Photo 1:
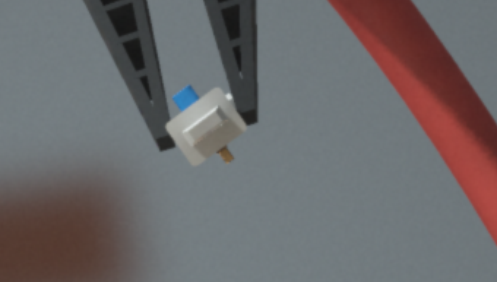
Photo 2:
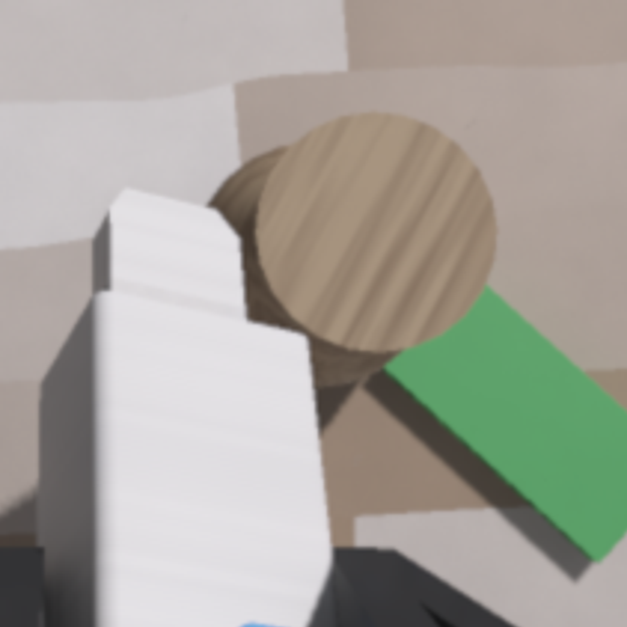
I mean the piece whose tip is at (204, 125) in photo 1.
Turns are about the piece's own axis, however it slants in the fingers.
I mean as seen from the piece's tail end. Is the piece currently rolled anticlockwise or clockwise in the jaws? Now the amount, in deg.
Clockwise, 20°
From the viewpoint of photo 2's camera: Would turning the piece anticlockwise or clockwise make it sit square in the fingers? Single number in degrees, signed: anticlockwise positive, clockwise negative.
20
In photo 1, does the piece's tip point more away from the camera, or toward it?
Toward
